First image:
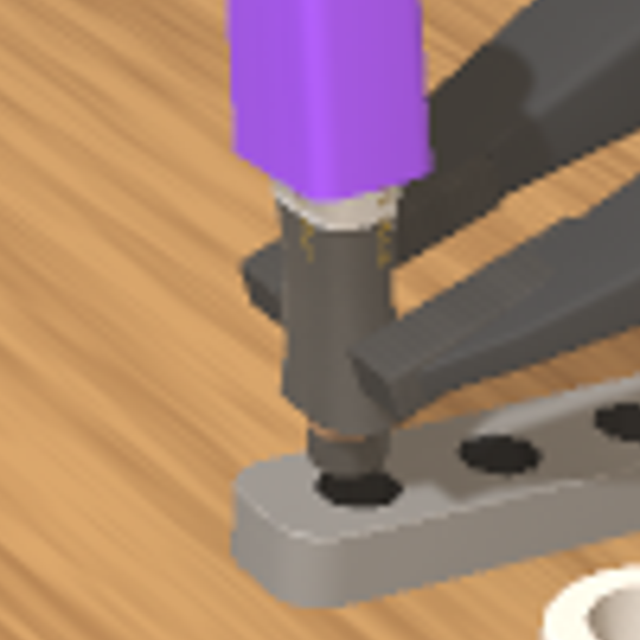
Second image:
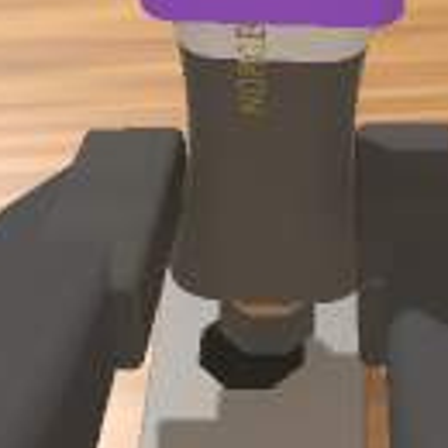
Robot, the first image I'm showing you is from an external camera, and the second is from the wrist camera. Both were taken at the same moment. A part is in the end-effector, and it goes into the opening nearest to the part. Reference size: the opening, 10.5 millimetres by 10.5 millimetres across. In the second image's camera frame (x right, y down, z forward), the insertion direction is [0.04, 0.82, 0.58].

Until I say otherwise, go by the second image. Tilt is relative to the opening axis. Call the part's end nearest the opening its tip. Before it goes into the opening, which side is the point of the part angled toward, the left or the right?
It's angled toward the left.
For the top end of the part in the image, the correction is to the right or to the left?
left
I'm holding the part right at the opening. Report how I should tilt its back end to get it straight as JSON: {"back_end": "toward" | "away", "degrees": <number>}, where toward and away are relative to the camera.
{"back_end": "toward", "degrees": 4}
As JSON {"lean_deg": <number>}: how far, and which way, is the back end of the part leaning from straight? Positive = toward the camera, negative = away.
{"lean_deg": -4}
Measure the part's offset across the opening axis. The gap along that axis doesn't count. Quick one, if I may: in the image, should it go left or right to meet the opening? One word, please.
left
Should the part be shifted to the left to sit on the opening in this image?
Yes
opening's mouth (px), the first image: (358, 487)
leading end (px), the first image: (349, 458)
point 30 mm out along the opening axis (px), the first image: (371, 282)
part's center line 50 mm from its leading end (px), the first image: (329, 106)
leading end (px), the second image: (267, 321)
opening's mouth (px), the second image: (252, 346)
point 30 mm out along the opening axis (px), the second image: (233, 135)
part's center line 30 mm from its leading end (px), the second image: (272, 87)
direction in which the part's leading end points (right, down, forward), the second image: [-0.03, 0.86, 0.51]
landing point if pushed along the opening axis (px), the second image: (269, 343)
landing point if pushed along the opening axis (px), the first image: (348, 482)
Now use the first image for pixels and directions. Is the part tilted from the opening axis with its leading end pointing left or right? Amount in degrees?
right, 6°
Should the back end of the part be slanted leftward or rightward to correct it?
It should be slanted rightward.
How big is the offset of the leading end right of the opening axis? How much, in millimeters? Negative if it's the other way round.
-1
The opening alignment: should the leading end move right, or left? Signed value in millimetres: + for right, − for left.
+1
